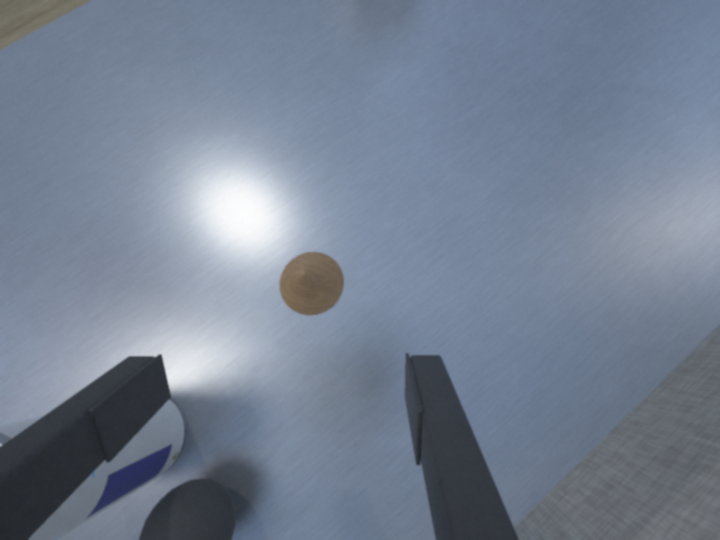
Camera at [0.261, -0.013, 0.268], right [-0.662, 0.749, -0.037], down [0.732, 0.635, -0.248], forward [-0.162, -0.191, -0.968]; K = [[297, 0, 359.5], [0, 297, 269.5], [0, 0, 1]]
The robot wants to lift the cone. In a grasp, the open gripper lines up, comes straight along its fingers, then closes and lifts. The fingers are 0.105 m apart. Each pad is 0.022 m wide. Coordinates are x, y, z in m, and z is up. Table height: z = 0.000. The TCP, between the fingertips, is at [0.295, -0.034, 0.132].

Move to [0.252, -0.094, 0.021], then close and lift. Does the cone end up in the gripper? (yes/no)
no
